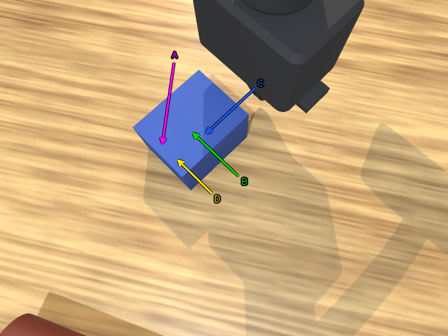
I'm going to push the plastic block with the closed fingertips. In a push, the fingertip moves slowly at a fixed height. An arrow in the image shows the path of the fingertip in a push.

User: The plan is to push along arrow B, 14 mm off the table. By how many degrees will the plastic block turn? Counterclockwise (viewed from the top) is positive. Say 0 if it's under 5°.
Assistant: 0
